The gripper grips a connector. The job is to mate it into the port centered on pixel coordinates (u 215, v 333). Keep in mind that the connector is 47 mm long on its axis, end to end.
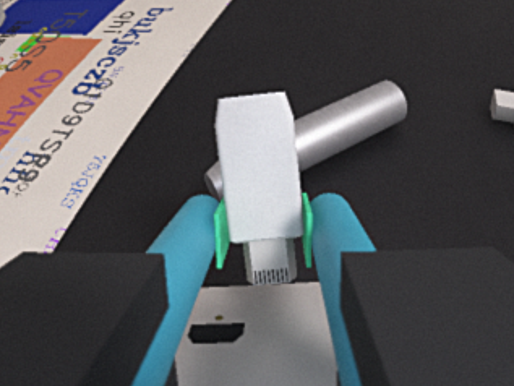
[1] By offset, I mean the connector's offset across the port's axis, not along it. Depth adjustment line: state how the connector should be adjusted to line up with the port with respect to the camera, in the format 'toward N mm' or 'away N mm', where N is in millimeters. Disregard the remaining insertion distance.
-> toward 16 mm
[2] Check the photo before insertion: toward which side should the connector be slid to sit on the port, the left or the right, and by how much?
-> The left, 15 mm
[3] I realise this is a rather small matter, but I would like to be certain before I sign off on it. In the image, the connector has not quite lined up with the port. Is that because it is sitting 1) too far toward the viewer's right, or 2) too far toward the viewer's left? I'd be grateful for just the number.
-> 1
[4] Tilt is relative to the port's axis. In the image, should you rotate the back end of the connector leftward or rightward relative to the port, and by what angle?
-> Rightward, 2.6°
